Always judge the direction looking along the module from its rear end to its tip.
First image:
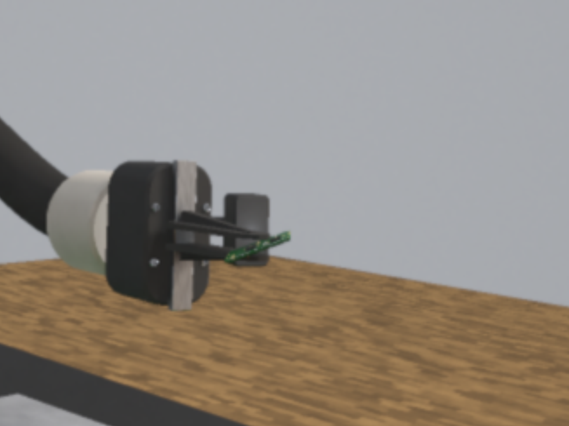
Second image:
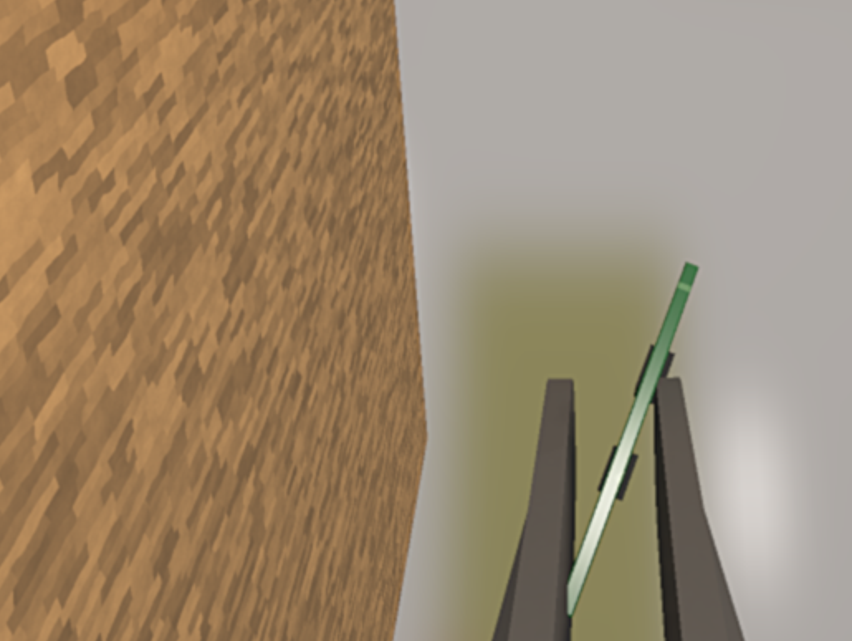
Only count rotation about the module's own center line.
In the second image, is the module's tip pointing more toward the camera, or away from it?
away
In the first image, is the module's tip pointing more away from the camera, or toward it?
toward
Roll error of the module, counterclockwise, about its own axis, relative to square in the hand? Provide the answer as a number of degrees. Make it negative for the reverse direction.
-22
